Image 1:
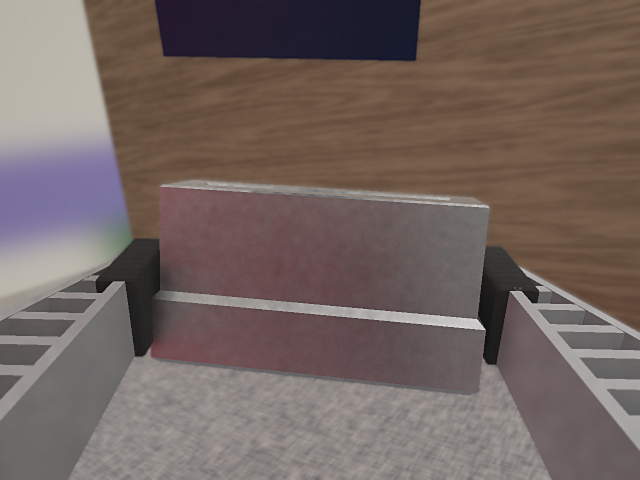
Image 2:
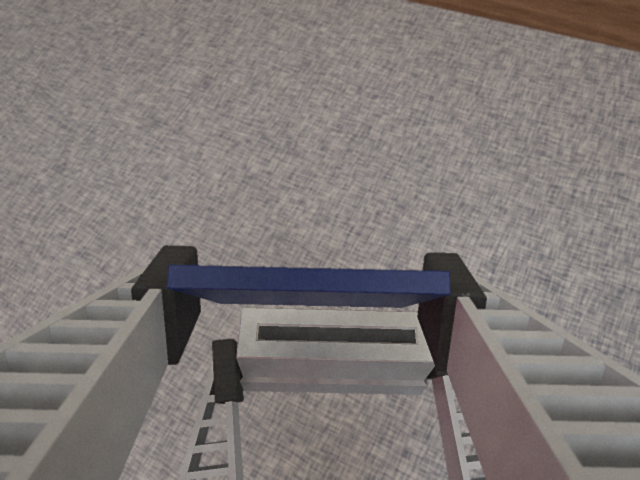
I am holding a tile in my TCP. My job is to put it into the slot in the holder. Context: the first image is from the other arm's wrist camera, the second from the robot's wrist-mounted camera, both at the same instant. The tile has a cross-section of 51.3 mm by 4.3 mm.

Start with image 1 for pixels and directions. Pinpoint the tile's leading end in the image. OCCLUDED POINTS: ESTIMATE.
(287, 57)
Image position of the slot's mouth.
(323, 191)
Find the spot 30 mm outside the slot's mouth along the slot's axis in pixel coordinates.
(331, 40)
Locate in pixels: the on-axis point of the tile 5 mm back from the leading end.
(286, 30)
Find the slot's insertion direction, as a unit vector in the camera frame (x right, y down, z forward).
[-0.05, 0.98, 0.18]
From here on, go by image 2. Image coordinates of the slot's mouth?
(337, 333)
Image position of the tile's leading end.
(311, 298)
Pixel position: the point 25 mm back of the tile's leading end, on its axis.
(310, 291)
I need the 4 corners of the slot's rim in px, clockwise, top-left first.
(258, 325), (415, 328), (416, 342), (257, 338)
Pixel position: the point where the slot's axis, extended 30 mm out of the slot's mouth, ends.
(343, 295)
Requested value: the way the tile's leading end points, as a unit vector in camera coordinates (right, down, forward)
[-0.01, 0.18, 0.98]
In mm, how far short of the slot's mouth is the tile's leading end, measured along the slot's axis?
26.6 mm
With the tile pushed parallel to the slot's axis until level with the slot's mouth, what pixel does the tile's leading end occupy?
(310, 331)
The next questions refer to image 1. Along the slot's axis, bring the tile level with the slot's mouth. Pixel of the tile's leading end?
(282, 188)
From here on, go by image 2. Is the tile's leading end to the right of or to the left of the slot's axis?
Left
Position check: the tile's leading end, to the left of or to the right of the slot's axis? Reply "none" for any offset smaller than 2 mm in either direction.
Left
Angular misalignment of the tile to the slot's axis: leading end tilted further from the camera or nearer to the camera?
Further
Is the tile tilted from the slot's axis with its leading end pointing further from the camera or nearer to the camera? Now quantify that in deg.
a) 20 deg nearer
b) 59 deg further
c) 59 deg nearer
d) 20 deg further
d
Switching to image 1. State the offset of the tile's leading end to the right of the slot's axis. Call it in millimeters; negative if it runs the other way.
-8.7
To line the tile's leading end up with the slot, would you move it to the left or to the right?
Right
